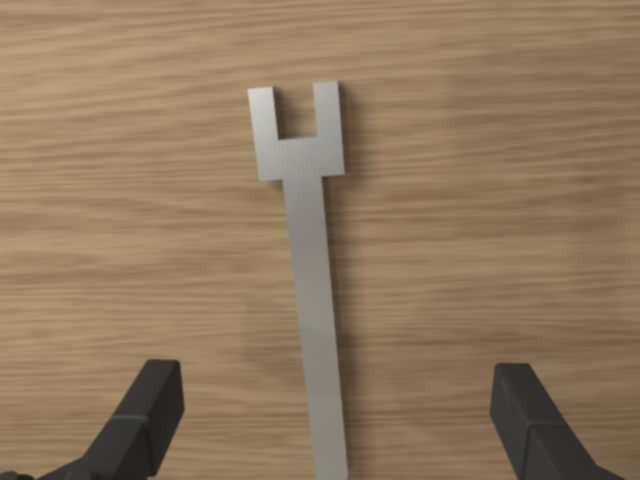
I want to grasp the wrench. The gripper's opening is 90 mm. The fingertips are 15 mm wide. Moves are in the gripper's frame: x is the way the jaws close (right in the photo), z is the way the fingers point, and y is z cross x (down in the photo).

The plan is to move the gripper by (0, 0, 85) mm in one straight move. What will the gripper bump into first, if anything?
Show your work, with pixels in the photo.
Path of the gripper's tip: (335, 387) to (336, 277)
Height above the table: 64 mm to -21 mm
After 64 mm, a finger hits the table at (474, 280).
Answer: The table

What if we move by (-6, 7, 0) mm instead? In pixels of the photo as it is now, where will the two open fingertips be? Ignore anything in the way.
(165, 407) and (468, 411)

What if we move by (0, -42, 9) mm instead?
(179, 242) and (496, 243)

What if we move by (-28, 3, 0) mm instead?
(91, 393) and (394, 397)

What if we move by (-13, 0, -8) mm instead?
(128, 401) and (450, 405)
